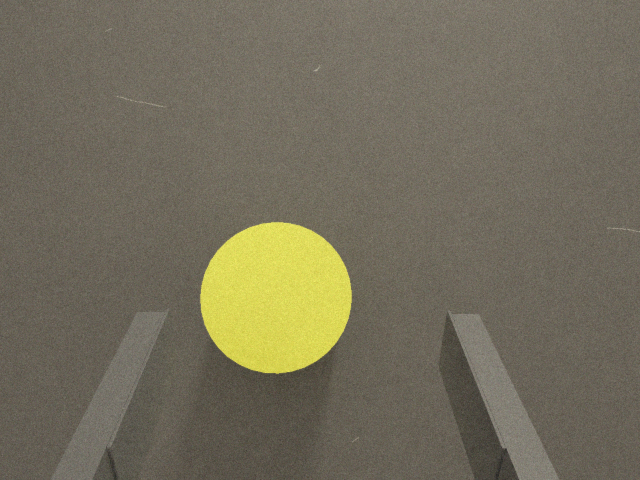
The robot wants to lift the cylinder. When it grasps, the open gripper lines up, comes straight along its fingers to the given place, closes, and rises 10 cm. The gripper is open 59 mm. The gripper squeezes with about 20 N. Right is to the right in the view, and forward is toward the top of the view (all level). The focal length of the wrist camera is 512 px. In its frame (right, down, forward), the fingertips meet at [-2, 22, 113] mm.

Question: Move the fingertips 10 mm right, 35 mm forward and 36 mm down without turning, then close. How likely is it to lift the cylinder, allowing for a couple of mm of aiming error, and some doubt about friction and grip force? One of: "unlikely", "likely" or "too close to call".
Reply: unlikely

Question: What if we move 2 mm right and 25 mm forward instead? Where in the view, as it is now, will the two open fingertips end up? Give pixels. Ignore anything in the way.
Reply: [190, 227] and [446, 229]

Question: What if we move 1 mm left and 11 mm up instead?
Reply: [153, 335] and [450, 337]
